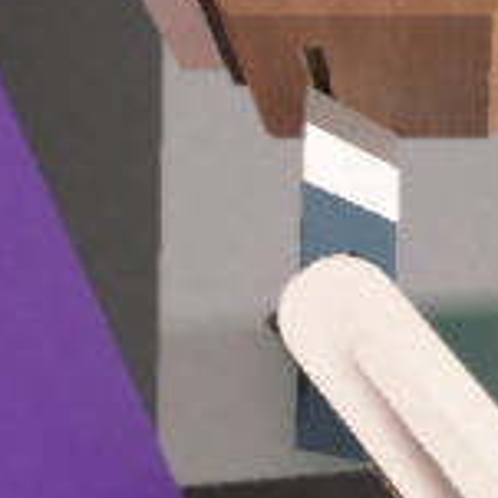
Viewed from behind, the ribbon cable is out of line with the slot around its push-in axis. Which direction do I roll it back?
Clockwise
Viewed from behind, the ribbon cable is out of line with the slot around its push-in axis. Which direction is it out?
Counterclockwise
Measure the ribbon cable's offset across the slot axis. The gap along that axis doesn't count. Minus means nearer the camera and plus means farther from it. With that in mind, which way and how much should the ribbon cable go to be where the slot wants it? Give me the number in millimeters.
-5 mm
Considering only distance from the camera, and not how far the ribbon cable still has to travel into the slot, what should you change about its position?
Move it closer to the camera
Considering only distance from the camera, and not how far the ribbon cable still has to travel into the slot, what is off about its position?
It is too far from the camera
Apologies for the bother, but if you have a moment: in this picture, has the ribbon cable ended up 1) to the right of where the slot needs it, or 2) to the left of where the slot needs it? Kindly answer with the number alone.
1
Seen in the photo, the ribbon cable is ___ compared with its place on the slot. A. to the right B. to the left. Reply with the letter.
A
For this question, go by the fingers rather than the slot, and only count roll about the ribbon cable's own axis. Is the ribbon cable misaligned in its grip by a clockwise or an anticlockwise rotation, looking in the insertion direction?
Anticlockwise
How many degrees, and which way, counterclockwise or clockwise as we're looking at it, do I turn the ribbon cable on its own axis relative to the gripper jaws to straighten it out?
30 degrees clockwise
